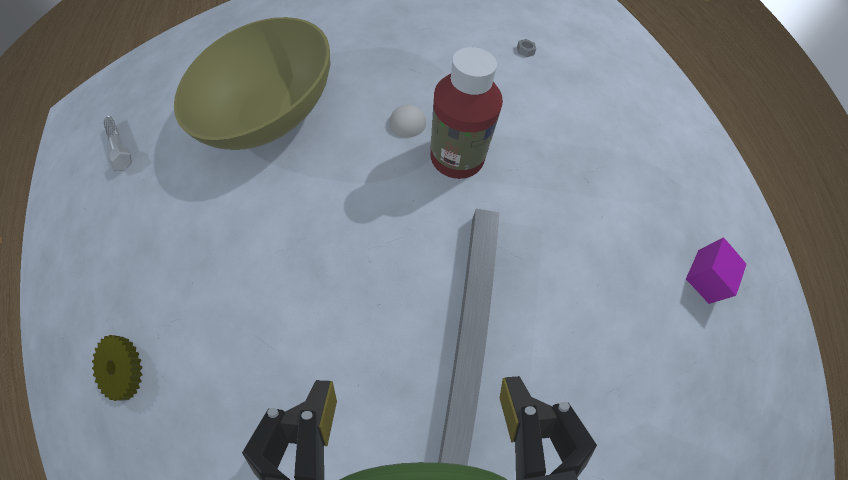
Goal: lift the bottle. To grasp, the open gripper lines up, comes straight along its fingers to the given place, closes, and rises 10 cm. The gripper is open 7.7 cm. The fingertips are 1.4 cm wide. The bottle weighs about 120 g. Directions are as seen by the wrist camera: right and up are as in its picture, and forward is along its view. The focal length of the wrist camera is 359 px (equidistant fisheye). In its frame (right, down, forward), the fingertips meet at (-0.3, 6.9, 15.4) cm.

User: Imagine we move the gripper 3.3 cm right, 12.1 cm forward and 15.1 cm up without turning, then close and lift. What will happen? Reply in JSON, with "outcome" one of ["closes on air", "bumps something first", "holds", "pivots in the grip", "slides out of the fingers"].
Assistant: {"outcome": "holds"}
